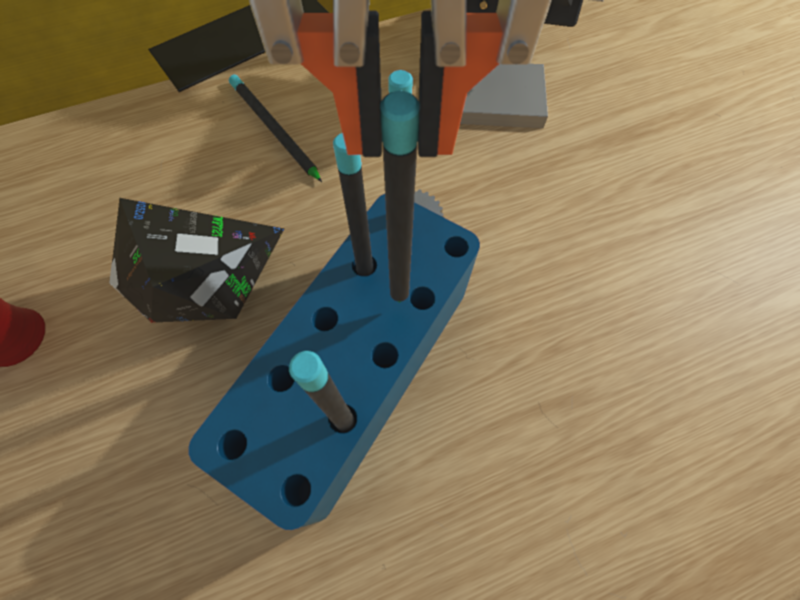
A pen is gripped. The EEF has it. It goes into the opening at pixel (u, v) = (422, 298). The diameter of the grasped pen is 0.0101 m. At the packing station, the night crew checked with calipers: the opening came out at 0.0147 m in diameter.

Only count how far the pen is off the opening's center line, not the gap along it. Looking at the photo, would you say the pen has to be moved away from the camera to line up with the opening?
Yes
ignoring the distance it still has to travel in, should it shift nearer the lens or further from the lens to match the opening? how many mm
further from the lens, 6.3 mm
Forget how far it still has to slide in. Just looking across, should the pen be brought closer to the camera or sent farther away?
farther away
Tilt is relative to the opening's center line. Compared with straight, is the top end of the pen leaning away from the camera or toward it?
Toward
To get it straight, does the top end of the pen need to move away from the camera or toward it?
Away
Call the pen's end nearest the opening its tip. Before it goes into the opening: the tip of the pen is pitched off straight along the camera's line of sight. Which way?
Away from the lens
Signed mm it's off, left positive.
12.8 mm
